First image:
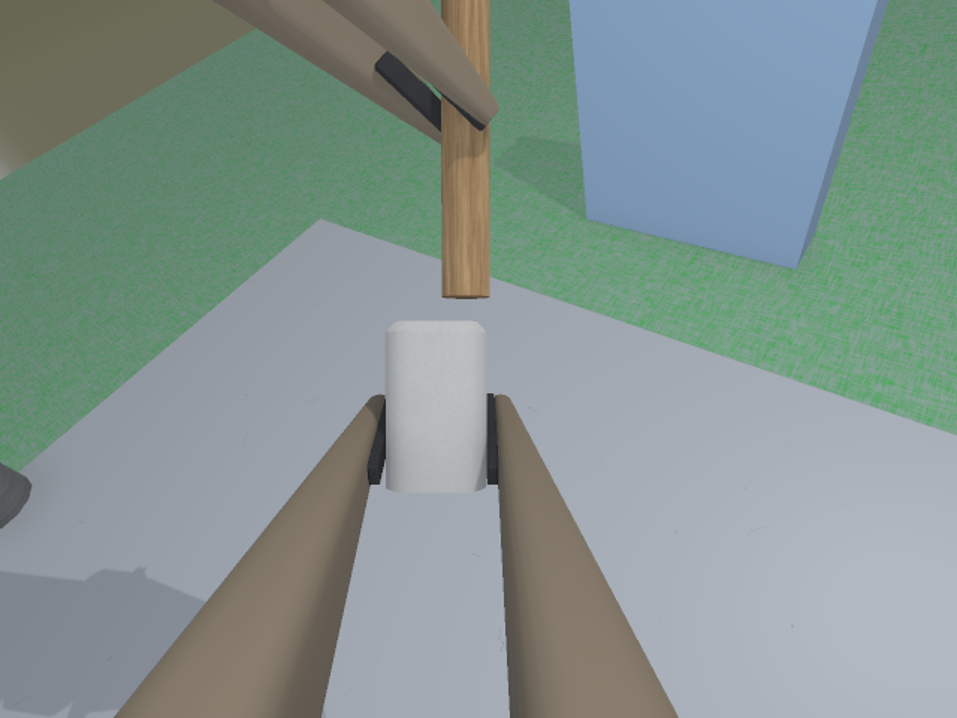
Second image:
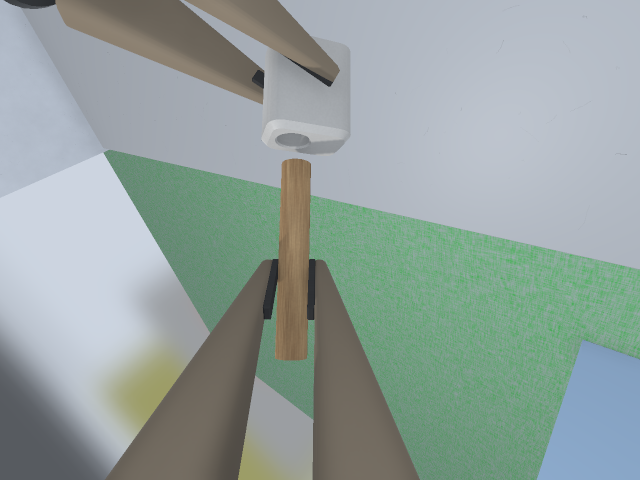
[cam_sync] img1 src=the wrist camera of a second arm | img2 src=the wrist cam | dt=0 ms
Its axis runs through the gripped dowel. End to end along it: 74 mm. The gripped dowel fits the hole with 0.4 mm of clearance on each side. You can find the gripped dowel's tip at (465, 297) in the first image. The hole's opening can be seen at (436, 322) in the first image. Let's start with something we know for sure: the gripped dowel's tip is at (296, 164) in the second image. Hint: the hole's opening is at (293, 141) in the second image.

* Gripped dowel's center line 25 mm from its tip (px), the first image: (465, 192)
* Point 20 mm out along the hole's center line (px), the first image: (436, 237)
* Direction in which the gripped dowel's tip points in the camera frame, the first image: [0.00, 1.00, 0.02]
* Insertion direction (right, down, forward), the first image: [0.00, 1.00, 0.02]
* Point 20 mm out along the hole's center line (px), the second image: (291, 192)
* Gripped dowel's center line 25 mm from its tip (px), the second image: (294, 225)
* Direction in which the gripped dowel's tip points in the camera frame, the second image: [0.02, -0.98, 0.18]
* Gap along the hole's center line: 6 mm
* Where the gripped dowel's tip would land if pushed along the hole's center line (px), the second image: (296, 149)
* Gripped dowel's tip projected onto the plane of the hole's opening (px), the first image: (465, 322)
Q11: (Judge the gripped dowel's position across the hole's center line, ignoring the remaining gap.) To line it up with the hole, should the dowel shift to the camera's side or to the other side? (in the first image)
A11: the camera's side
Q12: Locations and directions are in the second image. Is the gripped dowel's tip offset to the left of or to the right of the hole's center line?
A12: Right
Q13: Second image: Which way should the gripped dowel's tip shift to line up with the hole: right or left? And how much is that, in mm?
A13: Left, 2 mm
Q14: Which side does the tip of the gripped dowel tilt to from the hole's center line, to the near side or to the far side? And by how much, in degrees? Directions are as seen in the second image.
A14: 0°
